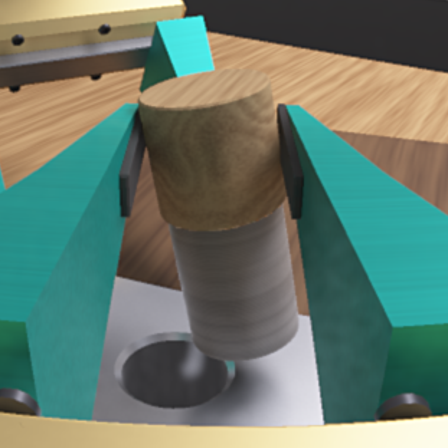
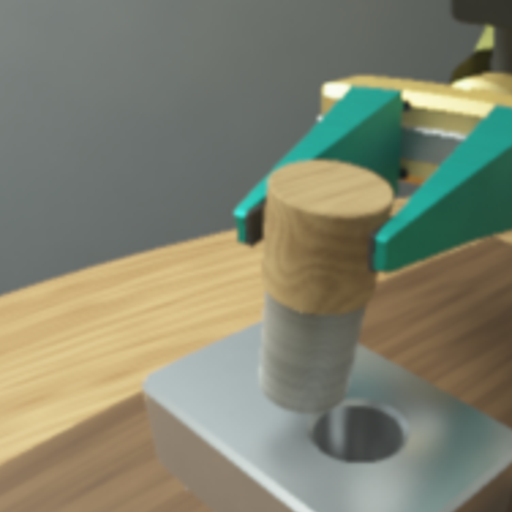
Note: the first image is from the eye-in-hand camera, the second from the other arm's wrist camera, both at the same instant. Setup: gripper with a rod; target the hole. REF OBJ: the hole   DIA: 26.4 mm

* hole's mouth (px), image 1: [174, 368]
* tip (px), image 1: [245, 329]
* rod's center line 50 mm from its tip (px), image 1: [211, 136]
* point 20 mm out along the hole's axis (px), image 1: [173, 304]
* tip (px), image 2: [303, 381]
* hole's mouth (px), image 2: [358, 428]
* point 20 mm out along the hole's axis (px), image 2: [361, 371]
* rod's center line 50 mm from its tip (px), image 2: [325, 227]
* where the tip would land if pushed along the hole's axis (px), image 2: [304, 414]
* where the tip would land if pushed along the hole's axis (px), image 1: [243, 365]

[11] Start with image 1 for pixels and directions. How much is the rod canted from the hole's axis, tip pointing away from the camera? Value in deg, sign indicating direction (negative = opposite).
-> -4

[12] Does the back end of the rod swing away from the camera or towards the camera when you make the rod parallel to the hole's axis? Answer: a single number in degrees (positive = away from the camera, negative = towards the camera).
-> -4

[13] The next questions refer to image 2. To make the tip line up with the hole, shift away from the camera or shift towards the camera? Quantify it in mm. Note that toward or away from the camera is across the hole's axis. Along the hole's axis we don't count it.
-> towards, 6.3 mm
